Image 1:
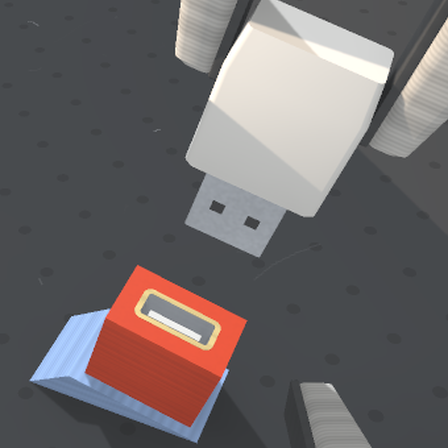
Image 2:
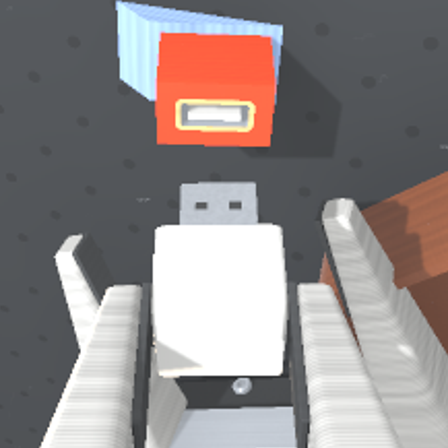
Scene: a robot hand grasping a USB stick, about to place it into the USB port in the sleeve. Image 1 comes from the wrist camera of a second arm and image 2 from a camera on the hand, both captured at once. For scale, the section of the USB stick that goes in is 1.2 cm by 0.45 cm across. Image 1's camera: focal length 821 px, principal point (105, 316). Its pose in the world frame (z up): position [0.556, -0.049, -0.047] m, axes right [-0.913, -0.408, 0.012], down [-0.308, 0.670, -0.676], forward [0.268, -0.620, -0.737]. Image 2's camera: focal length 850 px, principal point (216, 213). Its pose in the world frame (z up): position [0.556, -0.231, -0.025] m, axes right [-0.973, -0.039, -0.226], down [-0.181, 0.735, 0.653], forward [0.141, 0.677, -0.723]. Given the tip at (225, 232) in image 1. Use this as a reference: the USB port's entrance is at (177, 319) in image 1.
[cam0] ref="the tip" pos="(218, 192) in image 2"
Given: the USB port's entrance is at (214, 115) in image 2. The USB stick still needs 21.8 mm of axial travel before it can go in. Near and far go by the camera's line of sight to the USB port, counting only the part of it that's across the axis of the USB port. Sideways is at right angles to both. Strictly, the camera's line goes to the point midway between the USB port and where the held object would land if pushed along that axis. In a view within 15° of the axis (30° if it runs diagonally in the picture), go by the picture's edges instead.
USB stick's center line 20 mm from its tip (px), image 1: (277, 128)
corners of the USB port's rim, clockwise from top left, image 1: (150, 292), (215, 326), (206, 346), (139, 312)
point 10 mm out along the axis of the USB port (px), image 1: (196, 282)
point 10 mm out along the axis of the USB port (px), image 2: (214, 149)
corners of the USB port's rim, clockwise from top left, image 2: (180, 103), (249, 105), (247, 127), (180, 125)
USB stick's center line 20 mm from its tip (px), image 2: (219, 283)
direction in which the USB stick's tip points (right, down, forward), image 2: [0.00, -0.68, 0.74]
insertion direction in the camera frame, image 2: [0.00, -0.68, 0.74]
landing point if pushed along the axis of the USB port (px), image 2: (217, 113)
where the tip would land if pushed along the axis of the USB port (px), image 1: (181, 318)
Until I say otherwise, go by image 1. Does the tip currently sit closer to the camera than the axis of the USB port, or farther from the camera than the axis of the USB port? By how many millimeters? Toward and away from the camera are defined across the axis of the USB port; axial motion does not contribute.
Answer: 0 mm
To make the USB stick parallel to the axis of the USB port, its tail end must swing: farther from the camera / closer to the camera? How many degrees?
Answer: 0 degrees
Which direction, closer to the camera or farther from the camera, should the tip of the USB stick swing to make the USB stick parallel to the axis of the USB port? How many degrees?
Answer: 0 degrees
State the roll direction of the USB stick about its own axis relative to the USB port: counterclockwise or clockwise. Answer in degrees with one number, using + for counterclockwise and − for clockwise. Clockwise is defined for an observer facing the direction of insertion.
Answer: 3
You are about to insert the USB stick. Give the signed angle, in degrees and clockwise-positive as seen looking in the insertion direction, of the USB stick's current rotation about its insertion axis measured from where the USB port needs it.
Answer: -3°
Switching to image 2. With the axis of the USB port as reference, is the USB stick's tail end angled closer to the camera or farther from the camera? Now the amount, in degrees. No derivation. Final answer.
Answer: 0 degrees
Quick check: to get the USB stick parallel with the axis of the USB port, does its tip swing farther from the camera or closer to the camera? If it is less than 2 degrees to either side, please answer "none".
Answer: none
